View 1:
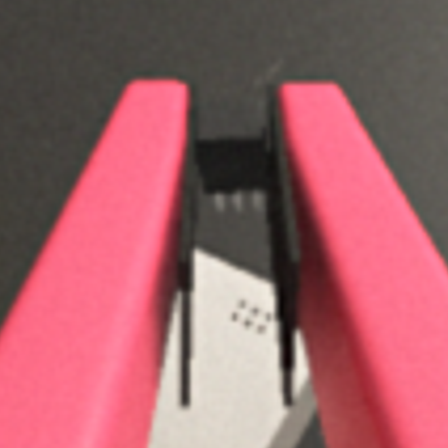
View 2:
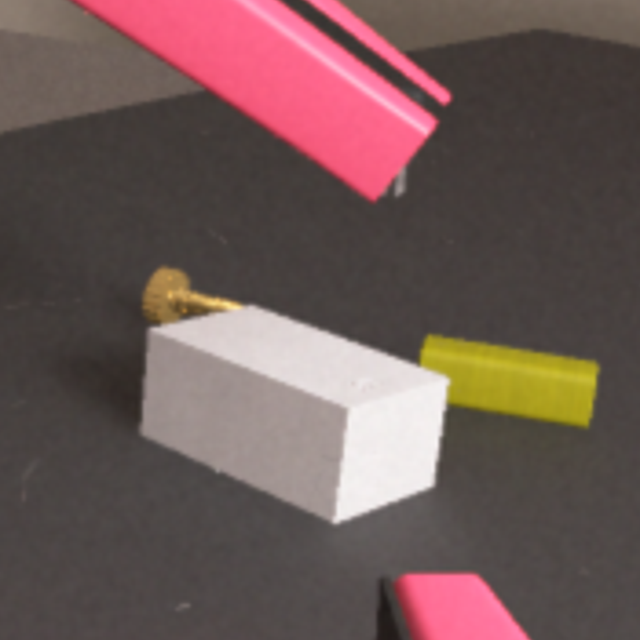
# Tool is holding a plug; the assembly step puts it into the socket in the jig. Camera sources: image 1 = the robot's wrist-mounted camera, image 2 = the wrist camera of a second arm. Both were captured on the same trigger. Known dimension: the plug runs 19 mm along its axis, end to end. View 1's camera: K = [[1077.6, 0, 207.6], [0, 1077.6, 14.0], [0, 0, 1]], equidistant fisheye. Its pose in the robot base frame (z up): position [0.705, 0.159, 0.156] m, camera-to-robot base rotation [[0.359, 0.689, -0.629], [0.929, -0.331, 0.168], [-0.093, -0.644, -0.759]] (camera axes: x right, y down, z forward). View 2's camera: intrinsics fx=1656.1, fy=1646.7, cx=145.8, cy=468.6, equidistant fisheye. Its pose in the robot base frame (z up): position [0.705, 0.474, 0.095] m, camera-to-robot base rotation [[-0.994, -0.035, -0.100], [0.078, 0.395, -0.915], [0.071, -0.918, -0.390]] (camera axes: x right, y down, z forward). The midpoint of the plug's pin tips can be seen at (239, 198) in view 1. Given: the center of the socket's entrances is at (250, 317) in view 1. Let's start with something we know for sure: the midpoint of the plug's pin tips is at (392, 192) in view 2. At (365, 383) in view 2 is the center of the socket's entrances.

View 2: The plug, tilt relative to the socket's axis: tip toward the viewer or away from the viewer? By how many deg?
Unclear from this view: probably between 17° toward and 14° away. I'd look again from closer, or from another side.
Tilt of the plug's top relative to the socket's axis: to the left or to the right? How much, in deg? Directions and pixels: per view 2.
Can't tell exactly from this view: probably between 14° left and 17° right. A closer look or another angle would help.
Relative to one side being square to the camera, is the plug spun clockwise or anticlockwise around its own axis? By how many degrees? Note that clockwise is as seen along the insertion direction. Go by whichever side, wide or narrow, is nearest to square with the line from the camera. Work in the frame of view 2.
Unclear from this view: probably between 44° clockwise and 11° anticlockwise. I'd look again from closer, or from another side.
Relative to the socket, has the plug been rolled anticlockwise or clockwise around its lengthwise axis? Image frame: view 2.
Anticlockwise
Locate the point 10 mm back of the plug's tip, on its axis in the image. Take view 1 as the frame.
(233, 160)
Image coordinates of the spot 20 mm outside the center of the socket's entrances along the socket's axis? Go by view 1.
(243, 264)
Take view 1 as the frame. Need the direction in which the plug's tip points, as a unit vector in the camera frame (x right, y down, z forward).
[0.09, 0.64, 0.76]
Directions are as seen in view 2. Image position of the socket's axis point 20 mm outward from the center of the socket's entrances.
(377, 286)
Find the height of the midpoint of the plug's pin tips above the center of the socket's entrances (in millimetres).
39
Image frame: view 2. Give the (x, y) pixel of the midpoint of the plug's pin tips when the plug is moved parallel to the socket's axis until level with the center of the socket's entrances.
(368, 385)
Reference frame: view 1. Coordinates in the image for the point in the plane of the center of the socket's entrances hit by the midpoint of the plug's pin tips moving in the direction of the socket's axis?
(254, 313)
